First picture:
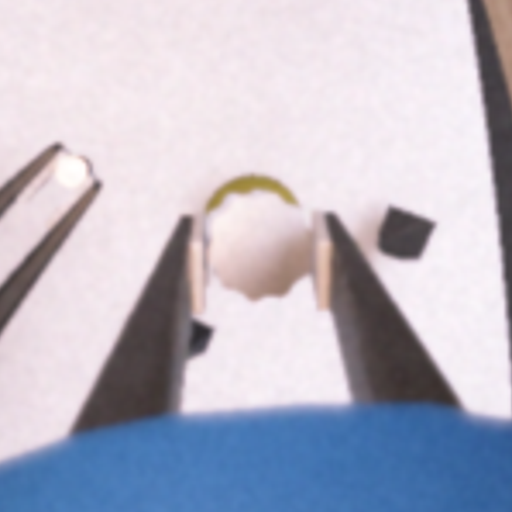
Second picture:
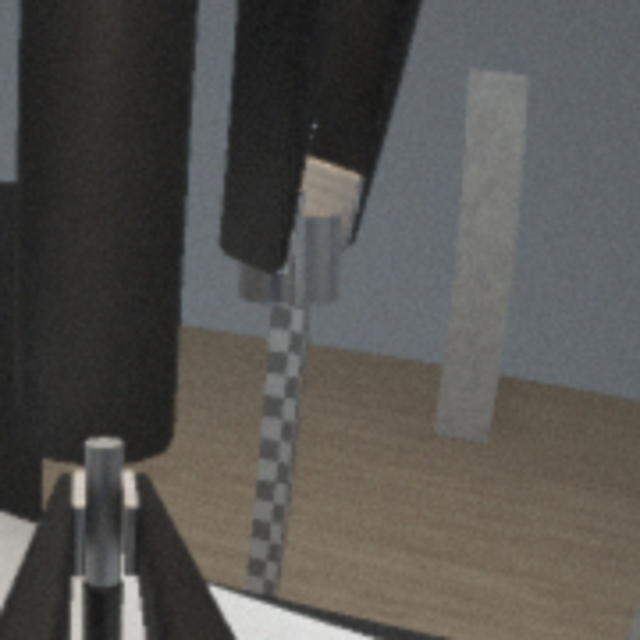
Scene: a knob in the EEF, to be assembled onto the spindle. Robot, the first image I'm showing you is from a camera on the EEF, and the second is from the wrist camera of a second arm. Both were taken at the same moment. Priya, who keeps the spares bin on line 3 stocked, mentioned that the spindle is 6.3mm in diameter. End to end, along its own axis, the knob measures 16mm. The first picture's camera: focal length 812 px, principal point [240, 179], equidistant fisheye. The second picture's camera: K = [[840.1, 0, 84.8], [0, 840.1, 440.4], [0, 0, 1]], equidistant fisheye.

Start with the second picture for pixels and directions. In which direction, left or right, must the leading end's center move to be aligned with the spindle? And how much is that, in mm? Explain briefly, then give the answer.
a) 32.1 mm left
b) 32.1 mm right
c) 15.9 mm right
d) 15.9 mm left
Leading end at [288, 297], spindle at [103, 442]
Gap along the axis ≈ 23.6 mm
Pushed straight on, it lands at [283, 421]
Its miss has a component of 178.7 px right
Scale that way ≈ 5.57 px/mm
Offset = 178.7 / 5.57 = 32.1 mm
Answer: a

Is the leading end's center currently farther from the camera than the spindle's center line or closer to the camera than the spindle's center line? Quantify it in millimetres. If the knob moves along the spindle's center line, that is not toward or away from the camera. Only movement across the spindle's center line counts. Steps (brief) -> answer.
Leading end at [288, 297], spindle at [103, 442]
Gap along the axis ≈ 23.6 mm
Pushed straight on, it lands at [283, 421]
Its miss has a component of 26.9 px farther from the camera
Scale that way ≈ 1.39 px/mm
Offset = 26.9 / 1.39 = 19.4 mm
Answer: 19.4 mm farther
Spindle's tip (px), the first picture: [71, 171]
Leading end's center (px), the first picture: [251, 239]
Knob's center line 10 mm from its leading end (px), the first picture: [258, 245]
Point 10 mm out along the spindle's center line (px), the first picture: [69, 171]
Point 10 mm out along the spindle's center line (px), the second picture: [103, 384]
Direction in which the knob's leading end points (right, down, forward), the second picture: [0.04, 0.95, 0.30]
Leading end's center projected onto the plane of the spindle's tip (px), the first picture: [231, 229]
